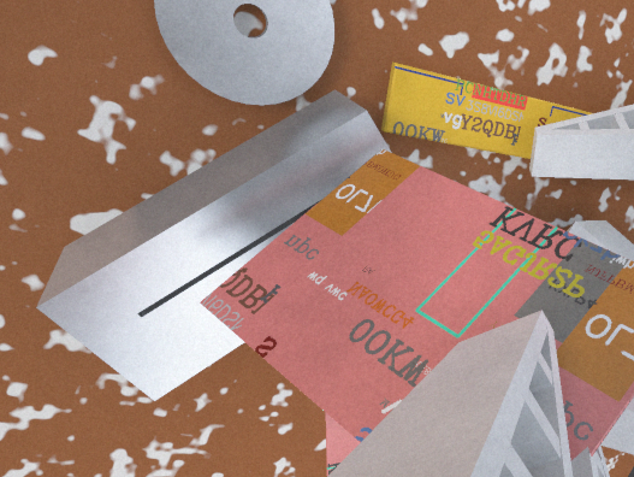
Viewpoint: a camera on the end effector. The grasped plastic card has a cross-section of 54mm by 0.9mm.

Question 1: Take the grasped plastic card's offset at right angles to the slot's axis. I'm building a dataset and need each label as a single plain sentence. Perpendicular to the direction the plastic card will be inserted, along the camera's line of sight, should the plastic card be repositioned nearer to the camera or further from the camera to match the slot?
It should be repositioned further from the camera.
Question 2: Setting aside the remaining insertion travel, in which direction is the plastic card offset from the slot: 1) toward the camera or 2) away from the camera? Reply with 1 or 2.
1
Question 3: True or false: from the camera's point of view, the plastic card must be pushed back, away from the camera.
True
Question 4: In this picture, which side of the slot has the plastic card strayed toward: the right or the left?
It has strayed toward the right.
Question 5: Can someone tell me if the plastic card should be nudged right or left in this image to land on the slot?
It should be nudged left.
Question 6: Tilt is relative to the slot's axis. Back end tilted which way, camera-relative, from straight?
Away from the camera.
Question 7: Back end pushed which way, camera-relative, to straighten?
Toward the camera.
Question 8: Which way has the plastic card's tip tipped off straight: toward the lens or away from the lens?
Toward the lens, by 10.8°.
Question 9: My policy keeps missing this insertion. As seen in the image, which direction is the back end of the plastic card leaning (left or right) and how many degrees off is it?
Right, 21.7 degrees
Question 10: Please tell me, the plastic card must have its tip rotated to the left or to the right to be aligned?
To the right.
